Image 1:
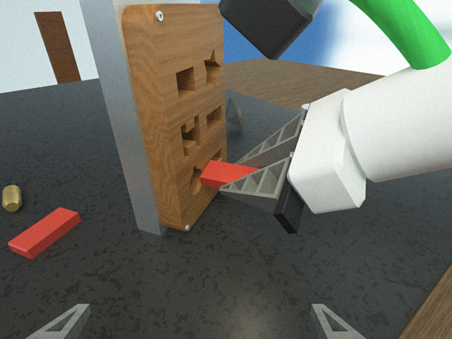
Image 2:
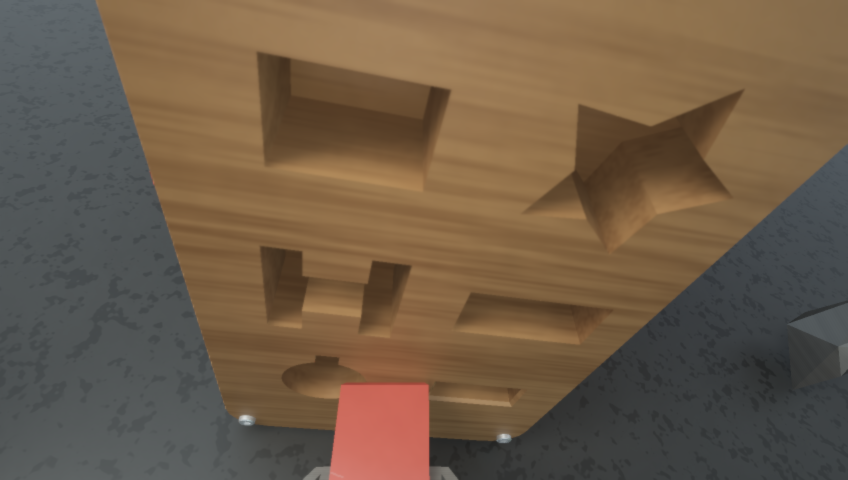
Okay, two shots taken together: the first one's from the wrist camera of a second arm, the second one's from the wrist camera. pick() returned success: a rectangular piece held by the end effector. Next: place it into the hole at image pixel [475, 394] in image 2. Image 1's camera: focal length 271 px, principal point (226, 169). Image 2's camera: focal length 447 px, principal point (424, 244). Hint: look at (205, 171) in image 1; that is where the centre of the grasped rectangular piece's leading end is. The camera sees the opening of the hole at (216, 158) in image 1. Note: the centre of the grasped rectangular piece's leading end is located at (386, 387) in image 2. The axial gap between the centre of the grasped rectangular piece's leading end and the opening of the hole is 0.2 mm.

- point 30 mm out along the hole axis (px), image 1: (249, 164)
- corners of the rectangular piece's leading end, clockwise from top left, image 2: (346, 382), (424, 382), (424, 393), (350, 393)
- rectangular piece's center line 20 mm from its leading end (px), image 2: (381, 474)
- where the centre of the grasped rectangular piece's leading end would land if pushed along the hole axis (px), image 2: (386, 387)
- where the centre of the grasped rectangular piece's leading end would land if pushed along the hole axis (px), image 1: (205, 171)
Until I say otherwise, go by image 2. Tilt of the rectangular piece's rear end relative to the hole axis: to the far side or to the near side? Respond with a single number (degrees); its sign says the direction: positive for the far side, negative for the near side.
0
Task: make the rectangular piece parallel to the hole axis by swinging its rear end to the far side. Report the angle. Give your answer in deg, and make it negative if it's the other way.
0
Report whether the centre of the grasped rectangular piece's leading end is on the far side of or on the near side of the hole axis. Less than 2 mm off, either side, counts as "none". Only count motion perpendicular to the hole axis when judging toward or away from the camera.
near side
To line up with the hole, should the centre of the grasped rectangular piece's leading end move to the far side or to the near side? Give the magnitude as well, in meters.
far side, 0.005 m
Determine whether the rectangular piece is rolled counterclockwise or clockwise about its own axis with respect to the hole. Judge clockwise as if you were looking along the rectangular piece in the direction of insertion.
counterclockwise
